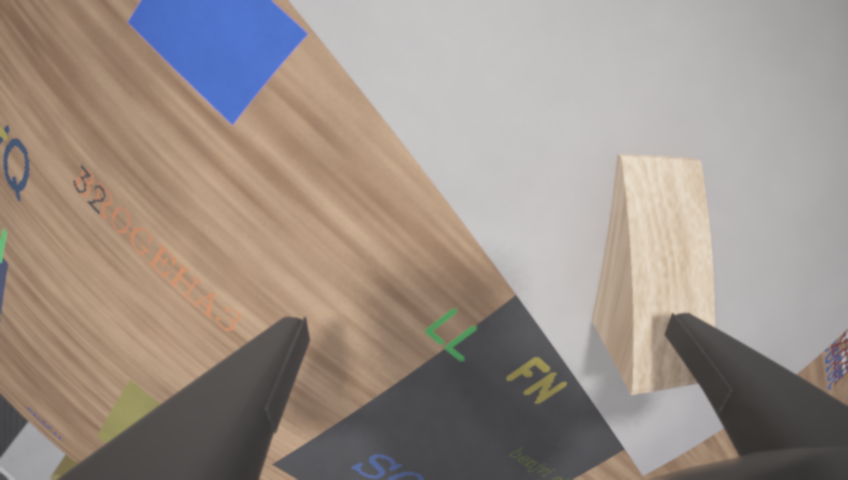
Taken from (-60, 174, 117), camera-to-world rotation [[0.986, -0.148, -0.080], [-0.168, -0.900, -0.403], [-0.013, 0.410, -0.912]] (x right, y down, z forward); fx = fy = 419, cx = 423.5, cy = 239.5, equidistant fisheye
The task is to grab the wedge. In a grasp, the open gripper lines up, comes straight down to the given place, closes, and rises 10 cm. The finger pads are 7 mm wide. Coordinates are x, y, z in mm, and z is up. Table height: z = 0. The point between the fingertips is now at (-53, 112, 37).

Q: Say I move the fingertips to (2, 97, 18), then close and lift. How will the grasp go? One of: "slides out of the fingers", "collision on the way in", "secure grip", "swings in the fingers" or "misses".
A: secure grip

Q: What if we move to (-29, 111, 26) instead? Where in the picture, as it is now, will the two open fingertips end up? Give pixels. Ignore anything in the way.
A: (407, 298) and (714, 291)

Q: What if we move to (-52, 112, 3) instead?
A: (336, 263) and (621, 264)

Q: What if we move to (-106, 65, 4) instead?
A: (244, 385) and (479, 396)

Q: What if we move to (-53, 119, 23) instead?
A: (314, 277) and (648, 277)

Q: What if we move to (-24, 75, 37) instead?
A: (445, 420) and (718, 393)

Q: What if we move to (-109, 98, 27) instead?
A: (177, 358) and (465, 377)
